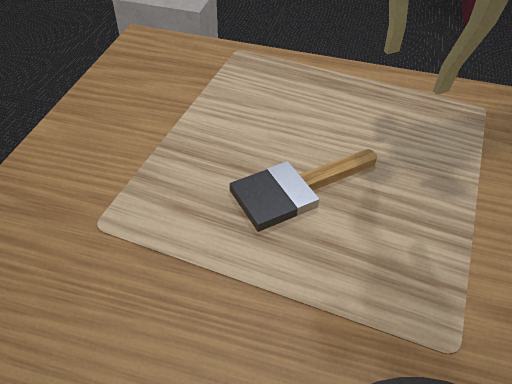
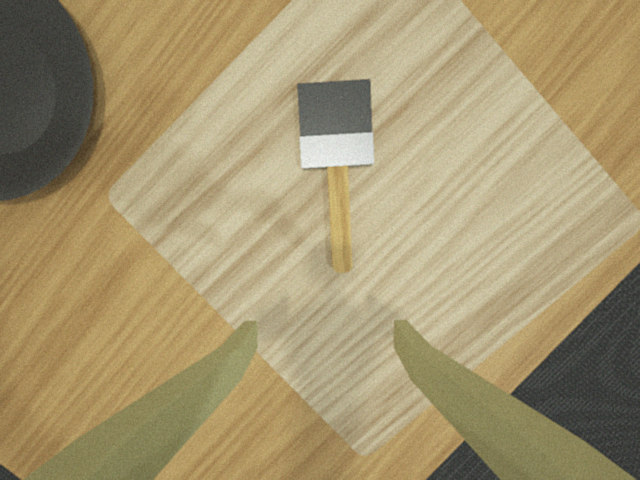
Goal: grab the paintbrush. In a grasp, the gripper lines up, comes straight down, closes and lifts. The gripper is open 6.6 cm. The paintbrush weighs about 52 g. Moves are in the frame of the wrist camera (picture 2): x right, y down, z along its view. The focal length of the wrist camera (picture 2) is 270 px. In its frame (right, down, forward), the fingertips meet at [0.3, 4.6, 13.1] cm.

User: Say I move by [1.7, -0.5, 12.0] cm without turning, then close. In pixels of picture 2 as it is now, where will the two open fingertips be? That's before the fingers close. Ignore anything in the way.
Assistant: [305, 284] and [376, 283]

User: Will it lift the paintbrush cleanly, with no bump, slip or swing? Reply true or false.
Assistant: false
